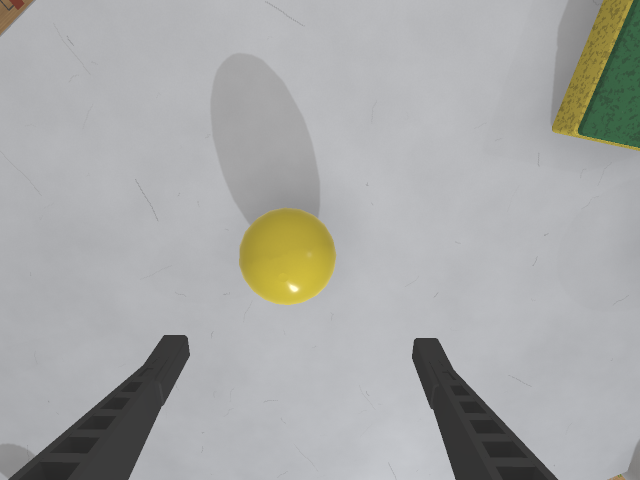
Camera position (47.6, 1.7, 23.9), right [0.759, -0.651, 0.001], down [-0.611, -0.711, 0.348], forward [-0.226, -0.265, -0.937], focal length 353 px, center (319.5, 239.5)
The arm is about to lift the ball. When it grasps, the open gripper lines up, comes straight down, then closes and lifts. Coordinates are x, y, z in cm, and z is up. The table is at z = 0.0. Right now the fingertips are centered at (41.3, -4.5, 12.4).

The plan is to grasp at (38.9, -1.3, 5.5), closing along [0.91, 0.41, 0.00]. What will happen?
The fingers miss it, and close on air.
